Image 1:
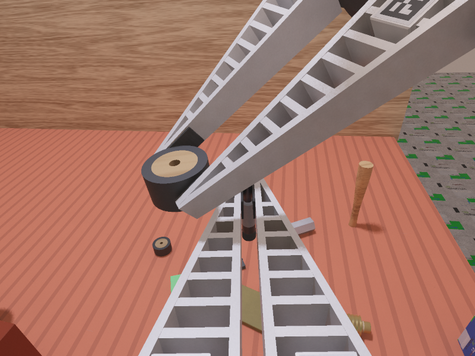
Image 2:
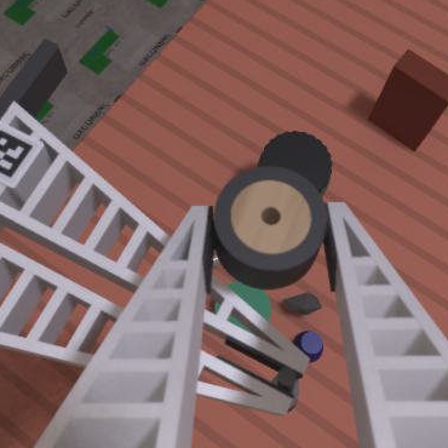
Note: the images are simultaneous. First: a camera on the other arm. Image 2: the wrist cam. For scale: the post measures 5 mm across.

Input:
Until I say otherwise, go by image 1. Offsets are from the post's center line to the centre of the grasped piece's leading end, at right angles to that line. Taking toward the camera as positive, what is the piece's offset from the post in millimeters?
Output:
17 mm

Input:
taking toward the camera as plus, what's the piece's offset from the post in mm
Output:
+17 mm

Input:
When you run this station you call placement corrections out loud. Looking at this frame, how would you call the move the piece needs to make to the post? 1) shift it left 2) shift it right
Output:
2

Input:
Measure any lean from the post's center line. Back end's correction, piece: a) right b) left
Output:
a

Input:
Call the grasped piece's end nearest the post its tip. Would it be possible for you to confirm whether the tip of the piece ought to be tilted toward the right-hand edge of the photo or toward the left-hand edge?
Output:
It ought to be tilted toward the left-hand edge.

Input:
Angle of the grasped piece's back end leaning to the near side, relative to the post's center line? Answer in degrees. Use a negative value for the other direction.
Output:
-4

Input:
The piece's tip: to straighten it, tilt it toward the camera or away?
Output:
Away, by 4°.
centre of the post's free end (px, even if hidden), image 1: (247, 168)
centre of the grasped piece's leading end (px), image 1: (183, 191)
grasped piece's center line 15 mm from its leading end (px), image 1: (175, 166)
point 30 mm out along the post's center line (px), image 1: (245, 119)
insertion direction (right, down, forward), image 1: [0.04, 0.76, 0.65]
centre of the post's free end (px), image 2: (287, 376)
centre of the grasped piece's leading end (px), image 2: (266, 240)
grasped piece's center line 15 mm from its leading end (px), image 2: (270, 219)
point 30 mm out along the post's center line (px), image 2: (290, 357)
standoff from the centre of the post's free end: 4 mm
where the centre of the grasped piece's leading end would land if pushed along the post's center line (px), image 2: (266, 244)
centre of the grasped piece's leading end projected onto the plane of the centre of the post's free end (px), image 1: (184, 196)
